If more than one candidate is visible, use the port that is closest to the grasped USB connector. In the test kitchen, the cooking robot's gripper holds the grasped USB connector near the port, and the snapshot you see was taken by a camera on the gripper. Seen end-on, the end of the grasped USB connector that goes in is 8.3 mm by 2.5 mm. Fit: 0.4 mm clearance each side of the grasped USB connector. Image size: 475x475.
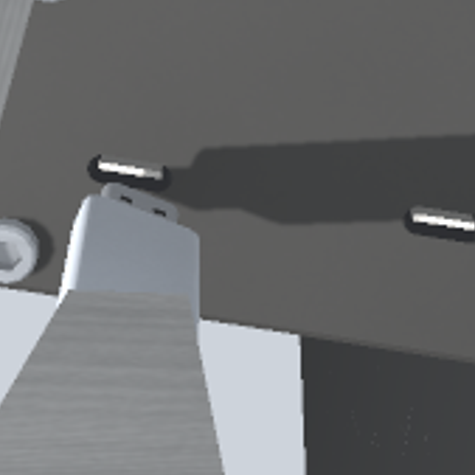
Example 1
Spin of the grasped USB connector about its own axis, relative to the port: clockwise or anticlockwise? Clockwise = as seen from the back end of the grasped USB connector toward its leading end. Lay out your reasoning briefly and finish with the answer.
Across its leading end, its midline runs from (103, 188) to (176, 216)
Matched to the port, that would run from (100, 196) to (178, 208)
So it's rolled about 13° clockwise
=> Clockwise

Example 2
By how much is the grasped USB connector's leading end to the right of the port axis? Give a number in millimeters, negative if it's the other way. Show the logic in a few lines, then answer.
Leading end at (139, 202), port at (130, 173)
Gap along the axis ≈ 2.9 mm
Pushed straight in, it lands at (141, 191)
Its miss has a component of 13.2 px to the right
Scale that way ≈ 9.49 px/mm
Offset = 13.2 / 9.49 = 1.4 mm
=> +1.4

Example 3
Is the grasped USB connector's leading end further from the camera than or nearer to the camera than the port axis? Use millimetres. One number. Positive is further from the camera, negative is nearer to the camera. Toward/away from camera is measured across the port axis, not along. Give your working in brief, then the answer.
Leading end at (139, 202), port at (130, 173)
Gap along the axis ≈ 2.9 mm
Pushed straight in, it lands at (141, 191)
Its miss has a component of 16.1 px further from the camera
Scale that way ≈ 8.81 px/mm
Offset = 16.1 / 8.81 = 1.8 mm
=> +1.8

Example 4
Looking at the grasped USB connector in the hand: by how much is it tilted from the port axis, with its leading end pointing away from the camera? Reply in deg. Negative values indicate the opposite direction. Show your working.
If it were straight, the grasped USB connector would be seen about 25° from end-on
It's seen about 25° from end-on
Its back end leans 25 - 25 = 0°
=> 0

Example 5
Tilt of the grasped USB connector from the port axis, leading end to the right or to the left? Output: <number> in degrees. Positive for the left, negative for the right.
0

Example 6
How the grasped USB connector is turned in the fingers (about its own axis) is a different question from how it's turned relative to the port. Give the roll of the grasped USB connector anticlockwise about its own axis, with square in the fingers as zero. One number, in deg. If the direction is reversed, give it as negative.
-21

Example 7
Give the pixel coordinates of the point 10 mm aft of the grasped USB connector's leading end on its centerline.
(135, 246)

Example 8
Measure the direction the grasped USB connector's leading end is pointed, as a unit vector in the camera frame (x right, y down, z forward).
[0.00, -0.24, 0.97]

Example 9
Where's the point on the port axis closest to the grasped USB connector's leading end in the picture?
(128, 184)

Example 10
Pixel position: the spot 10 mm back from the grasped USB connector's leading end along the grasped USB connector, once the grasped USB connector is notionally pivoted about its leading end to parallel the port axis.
(135, 246)

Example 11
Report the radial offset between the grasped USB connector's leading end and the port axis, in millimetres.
2.3
